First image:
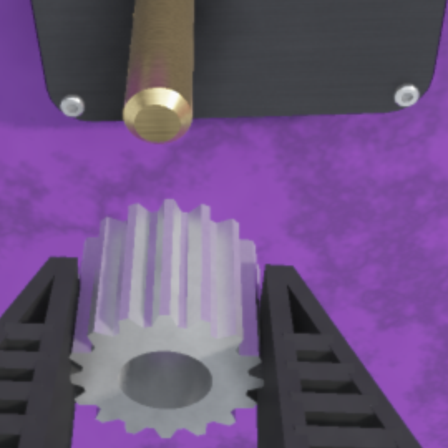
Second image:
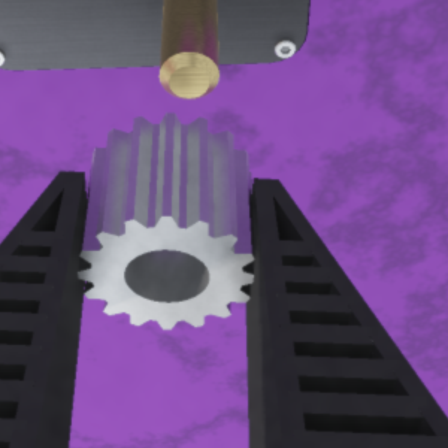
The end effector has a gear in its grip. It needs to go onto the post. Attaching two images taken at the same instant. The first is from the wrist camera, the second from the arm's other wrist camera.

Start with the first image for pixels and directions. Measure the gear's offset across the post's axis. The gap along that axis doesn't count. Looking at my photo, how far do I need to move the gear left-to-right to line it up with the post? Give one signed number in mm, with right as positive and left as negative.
-3 mm
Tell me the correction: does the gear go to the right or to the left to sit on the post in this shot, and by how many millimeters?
To the left, 3 millimeters
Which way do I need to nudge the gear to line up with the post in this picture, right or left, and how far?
Left, 3 mm
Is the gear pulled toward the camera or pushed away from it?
pushed
